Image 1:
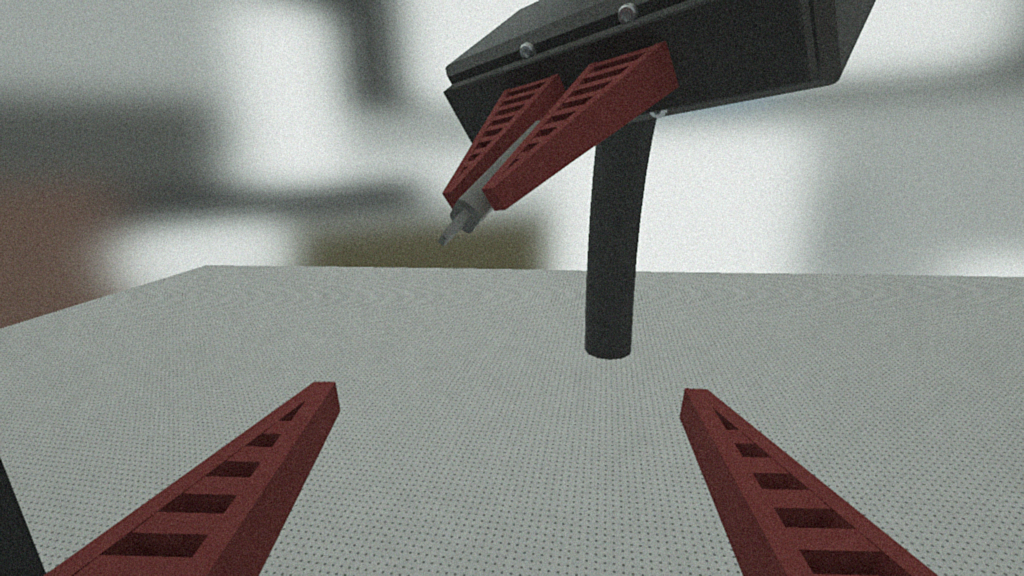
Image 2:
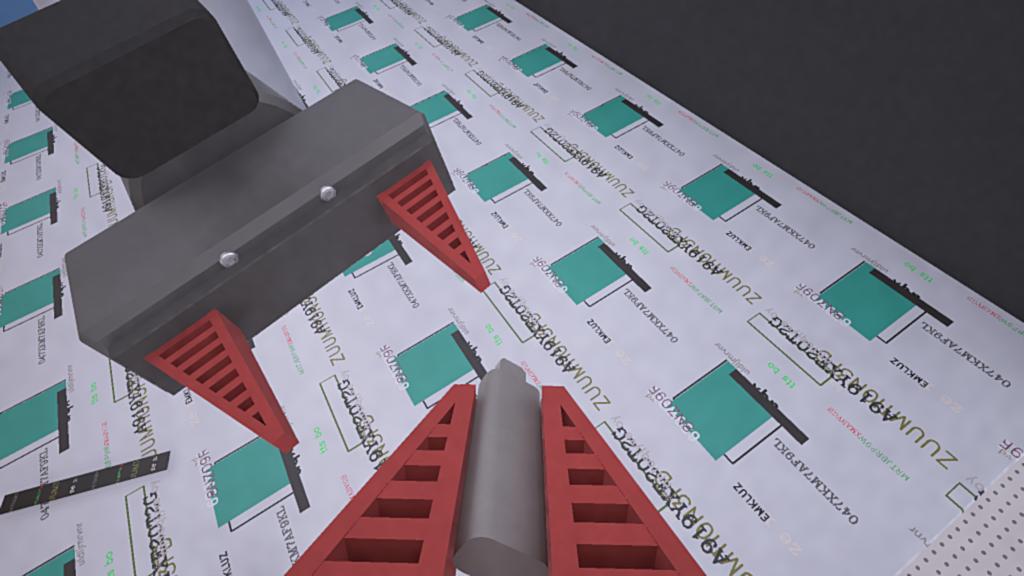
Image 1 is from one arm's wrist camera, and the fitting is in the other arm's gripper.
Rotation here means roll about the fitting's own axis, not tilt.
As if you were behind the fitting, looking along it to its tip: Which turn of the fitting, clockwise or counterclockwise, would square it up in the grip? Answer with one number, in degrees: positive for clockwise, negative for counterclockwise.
-32
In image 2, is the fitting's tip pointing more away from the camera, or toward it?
Away
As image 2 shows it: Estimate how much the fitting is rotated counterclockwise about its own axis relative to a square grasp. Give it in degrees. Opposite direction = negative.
-32
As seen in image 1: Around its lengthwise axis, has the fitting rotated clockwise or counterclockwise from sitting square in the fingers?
Counterclockwise
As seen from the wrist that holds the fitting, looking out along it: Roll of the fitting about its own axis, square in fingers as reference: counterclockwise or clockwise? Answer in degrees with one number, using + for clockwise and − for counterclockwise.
32
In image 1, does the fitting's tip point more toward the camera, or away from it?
Toward
